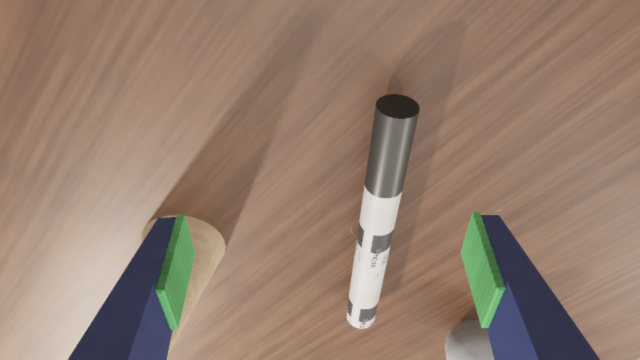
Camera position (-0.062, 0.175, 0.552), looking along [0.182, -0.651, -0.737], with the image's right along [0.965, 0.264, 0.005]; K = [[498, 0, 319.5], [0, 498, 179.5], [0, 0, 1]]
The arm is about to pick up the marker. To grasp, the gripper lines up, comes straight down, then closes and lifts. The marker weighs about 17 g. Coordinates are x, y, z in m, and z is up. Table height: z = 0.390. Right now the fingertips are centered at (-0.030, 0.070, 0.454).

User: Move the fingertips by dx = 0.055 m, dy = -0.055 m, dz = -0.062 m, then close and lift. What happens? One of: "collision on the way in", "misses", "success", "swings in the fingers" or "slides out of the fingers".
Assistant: success

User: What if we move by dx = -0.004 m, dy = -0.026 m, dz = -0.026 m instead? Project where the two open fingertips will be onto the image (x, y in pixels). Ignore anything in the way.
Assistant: (186, 224) and (408, 223)

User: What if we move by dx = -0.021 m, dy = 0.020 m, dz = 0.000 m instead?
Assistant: (116, 170) and (428, 168)

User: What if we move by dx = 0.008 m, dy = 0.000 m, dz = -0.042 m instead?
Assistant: (234, 148) and (460, 147)

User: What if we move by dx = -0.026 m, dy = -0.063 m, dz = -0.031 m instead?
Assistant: (126, 264) and (322, 263)

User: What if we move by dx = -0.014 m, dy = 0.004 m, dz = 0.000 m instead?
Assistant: (140, 216) and (426, 214)

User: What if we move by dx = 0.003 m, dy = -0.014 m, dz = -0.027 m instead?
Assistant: (208, 203) and (437, 202)

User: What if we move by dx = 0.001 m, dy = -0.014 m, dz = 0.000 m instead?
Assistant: (188, 262) and (448, 260)

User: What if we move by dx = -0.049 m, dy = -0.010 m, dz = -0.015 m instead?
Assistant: (37, 191) and (297, 189)
